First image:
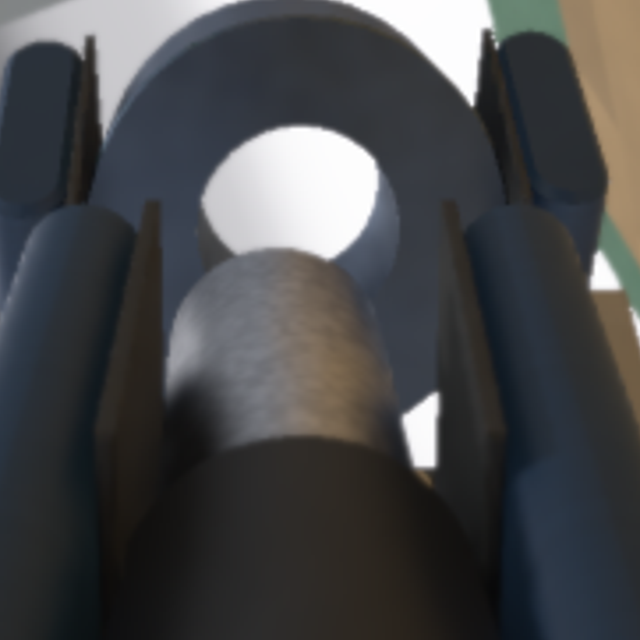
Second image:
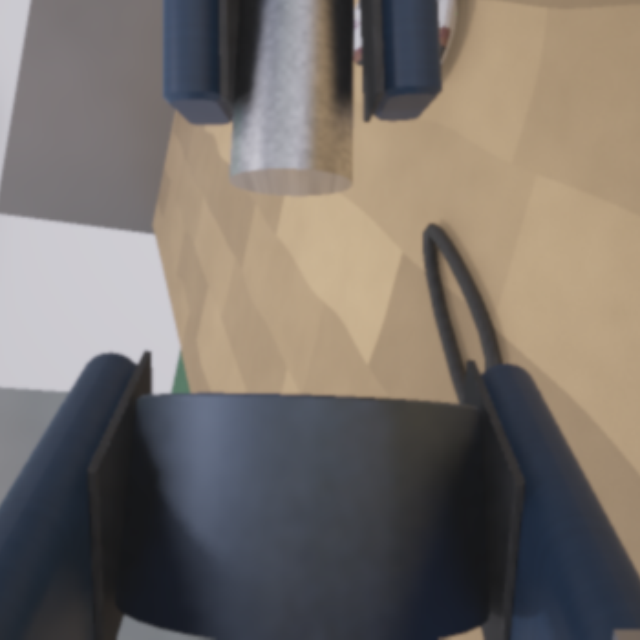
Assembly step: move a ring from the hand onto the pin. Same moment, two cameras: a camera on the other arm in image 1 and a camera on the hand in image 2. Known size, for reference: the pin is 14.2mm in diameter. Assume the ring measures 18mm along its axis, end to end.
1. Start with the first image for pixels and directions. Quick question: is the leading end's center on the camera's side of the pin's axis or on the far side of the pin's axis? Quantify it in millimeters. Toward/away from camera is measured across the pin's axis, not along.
far side, 0.7 mm
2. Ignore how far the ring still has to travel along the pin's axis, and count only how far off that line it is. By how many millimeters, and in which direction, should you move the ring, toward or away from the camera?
0.7 mm toward the camera
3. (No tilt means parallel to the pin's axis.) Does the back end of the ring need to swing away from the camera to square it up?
No
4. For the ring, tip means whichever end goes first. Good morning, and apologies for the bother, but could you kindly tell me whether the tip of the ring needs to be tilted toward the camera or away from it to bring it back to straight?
Away
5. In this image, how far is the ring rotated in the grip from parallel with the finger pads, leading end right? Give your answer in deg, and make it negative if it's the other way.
0
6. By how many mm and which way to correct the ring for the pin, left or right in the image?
2.6 mm left
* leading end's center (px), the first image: [298, 229]
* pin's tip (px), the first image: [276, 351]
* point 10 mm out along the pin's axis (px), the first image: [271, 292]
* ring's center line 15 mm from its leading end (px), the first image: [290, 188]
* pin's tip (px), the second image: [290, 183]
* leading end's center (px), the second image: [308, 403]
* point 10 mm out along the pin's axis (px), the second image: [287, 270]
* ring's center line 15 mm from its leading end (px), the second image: [303, 563]
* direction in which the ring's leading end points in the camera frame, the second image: [0.03, -0.93, 0.36]
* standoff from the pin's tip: 24.0 mm
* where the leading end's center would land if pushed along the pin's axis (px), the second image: [314, 183]
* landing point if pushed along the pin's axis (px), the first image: [316, 357]
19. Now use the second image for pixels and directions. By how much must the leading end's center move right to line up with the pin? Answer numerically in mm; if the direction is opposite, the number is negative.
-2.7
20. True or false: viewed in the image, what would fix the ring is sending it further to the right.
False
